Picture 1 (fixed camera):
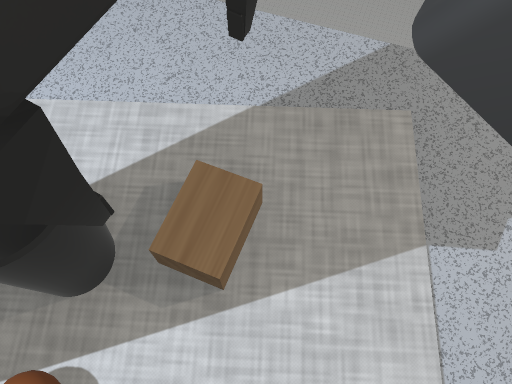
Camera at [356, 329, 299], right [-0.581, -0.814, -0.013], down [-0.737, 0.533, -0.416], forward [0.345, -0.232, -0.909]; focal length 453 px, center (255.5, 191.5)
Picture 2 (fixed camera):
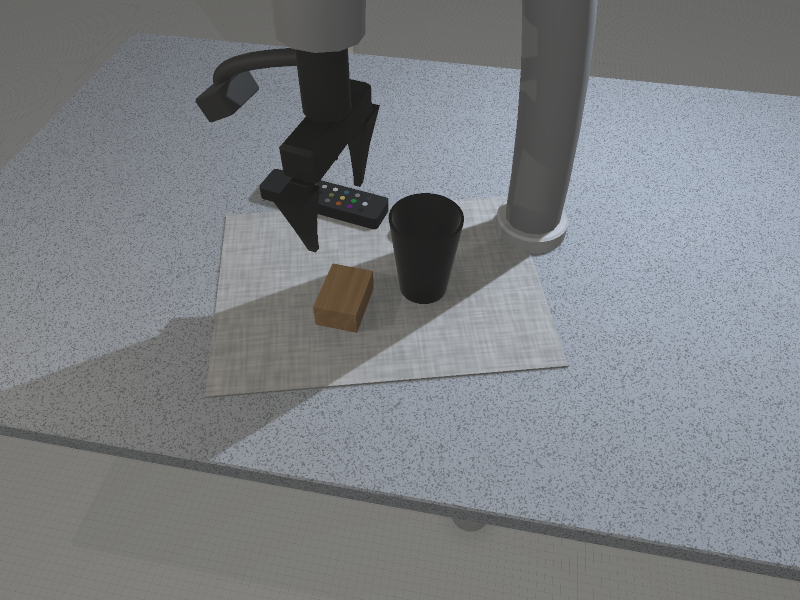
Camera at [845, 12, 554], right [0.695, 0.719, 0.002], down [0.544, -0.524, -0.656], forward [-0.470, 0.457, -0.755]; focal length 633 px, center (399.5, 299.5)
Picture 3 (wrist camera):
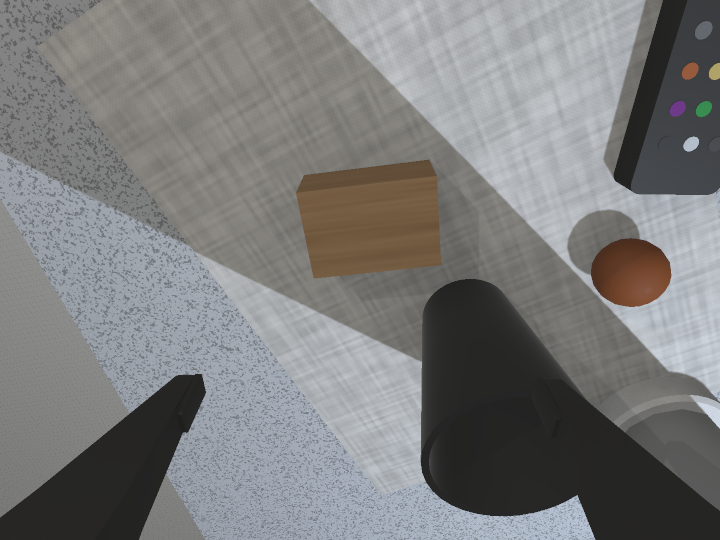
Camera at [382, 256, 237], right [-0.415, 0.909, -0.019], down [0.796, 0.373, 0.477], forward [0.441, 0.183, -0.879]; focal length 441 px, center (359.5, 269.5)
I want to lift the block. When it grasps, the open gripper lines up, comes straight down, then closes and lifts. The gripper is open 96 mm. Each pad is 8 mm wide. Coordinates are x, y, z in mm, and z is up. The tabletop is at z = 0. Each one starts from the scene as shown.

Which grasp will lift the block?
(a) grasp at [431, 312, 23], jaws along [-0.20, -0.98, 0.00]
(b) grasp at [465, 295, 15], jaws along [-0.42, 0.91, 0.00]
(b)
